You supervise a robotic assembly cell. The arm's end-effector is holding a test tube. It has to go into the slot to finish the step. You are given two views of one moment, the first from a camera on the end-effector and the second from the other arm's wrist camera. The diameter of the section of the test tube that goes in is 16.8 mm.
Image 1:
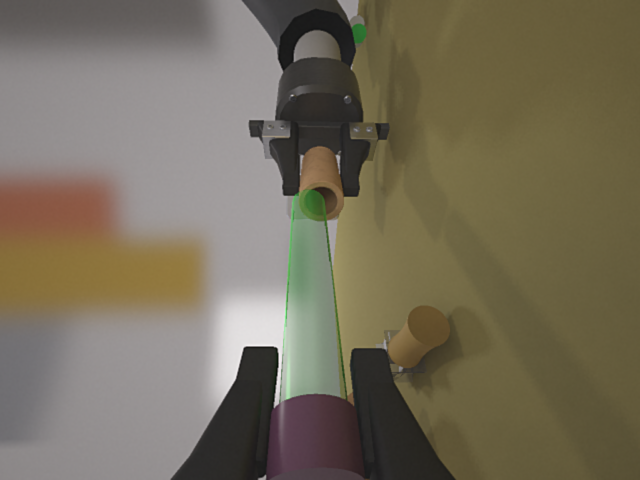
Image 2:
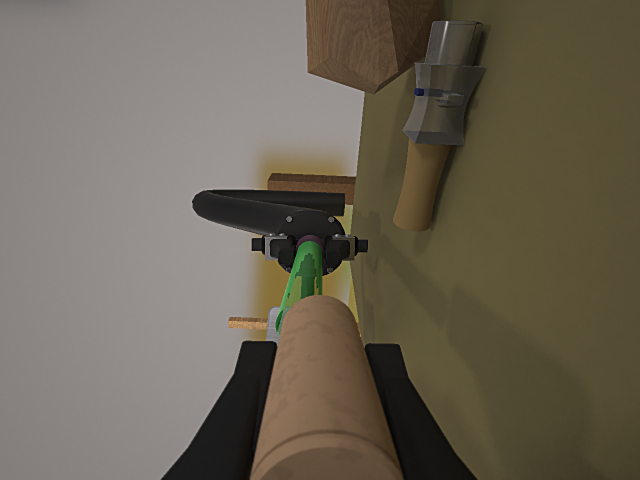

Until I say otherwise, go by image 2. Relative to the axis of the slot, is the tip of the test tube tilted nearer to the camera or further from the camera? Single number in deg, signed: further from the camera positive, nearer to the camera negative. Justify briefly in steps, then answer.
Tip at (299, 327)
50 mm back along its center line: (305, 279)
If it were straight, that would be at (303, 280)
The difference has a component of 0.9 px nearer to the camera
At about 1.88 px/mm, that's 0.9 / 1.88 = 0.5 mm
Its back end leans asin(0.5 / 50) = 1° that way, so its tip points further from the camera
Final answer: 1
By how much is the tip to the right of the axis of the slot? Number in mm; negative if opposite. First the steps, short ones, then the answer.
Tip at (299, 327), slot at (319, 329)
Gap along the axis ≈ 5.9 mm
Pushed straight in, it lands at (298, 336)
Its miss has a component of 20.9 px to the left
Scale that way ≈ 3.06 px/mm
Offset = 20.9 / 3.06 = 6.8 mm
Final answer: -6.8
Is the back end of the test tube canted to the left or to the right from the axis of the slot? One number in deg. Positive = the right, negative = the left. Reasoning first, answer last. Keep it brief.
Tip at (299, 327)
50 mm back along its center line: (305, 279)
If it were straight, that would be at (303, 280)
The difference has a component of 2.5 px to the right
At about 1.97 px/mm, that's 2.5 / 1.97 = 1.3 mm
Its back end leans asin(1.3 / 50) = 1° that way, so its tip points to the left
Final answer: 1
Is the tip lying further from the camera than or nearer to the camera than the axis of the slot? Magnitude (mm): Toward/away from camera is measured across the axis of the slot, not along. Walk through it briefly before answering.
Tip at (299, 327), slot at (319, 329)
Gap along the axis ≈ 5.9 mm
Pushed straight in, it lands at (298, 336)
Its miss has a component of 6.9 px further from the camera
Scale that way ≈ 2.81 px/mm
Offset = 6.9 / 2.81 = 2.5 mm
Final answer: 2.5 mm further
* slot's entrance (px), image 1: (321, 202)
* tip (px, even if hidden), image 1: (308, 203)
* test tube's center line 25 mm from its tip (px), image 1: (309, 230)
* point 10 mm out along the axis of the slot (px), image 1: (321, 211)
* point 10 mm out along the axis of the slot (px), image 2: (318, 316)
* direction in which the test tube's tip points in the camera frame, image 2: [-0.01, 0.21, -0.98]
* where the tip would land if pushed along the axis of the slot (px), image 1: (308, 198)
